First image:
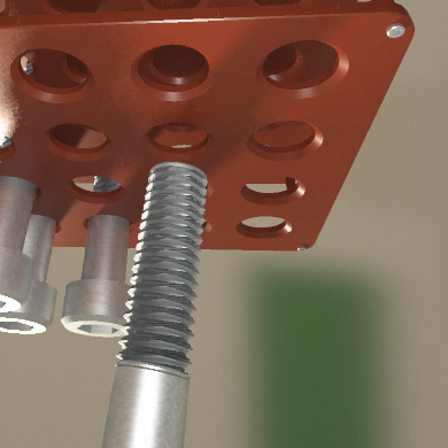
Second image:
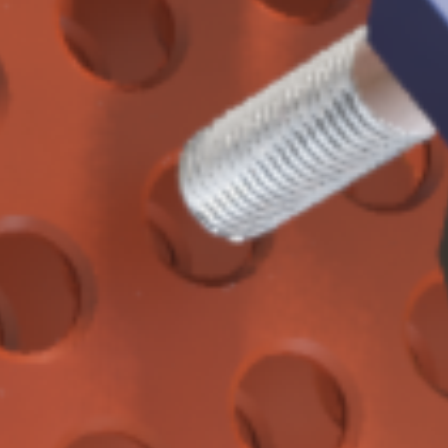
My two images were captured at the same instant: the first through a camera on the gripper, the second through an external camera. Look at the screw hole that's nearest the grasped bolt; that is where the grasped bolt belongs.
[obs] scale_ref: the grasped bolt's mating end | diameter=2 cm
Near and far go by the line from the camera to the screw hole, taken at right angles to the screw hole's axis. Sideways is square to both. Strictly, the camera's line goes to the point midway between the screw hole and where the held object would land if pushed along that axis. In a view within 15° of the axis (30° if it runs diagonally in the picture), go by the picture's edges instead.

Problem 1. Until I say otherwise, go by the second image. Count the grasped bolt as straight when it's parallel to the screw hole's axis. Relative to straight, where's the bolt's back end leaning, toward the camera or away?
It's leaning away from the camera.
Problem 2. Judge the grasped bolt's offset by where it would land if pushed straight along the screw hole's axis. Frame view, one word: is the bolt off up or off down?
up
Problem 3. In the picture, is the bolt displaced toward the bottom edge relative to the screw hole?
No
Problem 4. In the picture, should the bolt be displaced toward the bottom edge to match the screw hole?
Yes
